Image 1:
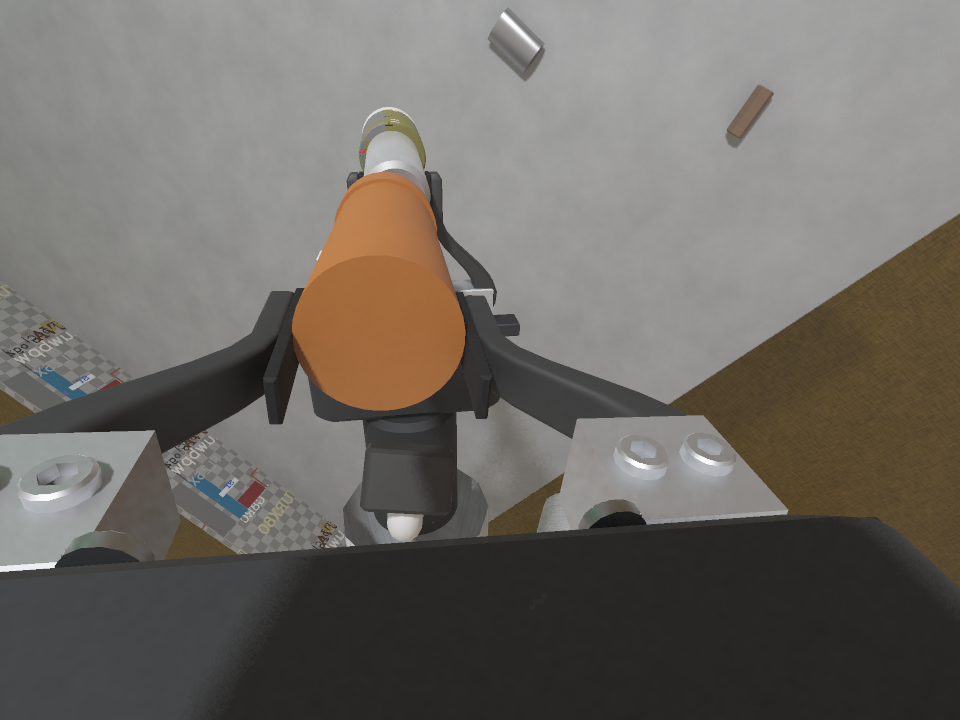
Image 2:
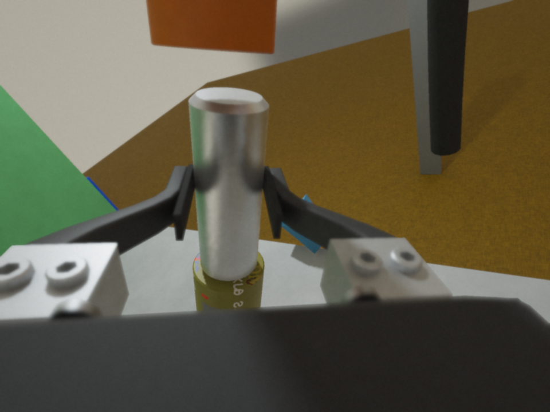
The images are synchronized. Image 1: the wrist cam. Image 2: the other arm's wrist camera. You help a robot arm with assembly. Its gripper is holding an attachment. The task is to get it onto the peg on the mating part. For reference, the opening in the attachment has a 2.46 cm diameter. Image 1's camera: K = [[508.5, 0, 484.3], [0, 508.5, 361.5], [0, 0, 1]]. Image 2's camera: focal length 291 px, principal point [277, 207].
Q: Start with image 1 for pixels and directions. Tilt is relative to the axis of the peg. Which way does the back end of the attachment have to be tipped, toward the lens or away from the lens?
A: Away from the lens
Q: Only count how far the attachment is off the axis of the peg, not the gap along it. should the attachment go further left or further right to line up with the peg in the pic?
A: further right
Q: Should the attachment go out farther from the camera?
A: No
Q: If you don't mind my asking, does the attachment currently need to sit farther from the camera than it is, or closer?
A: closer
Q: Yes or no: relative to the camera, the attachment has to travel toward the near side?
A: Yes
